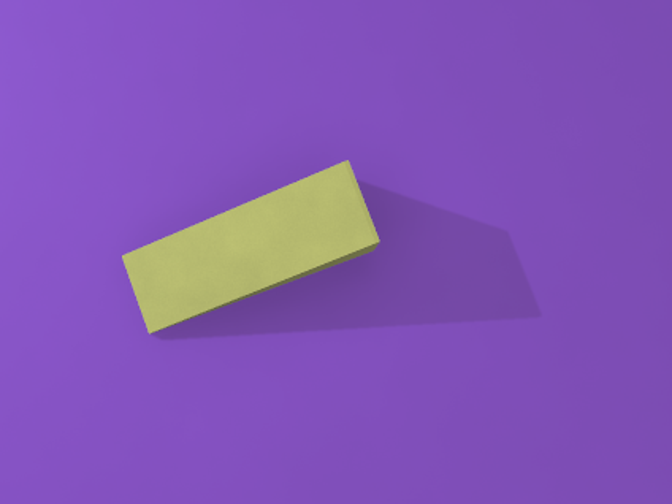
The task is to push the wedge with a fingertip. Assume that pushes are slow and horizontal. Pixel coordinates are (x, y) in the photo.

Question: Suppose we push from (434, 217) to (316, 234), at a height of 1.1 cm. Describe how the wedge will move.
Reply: It slides along with almost no turn.
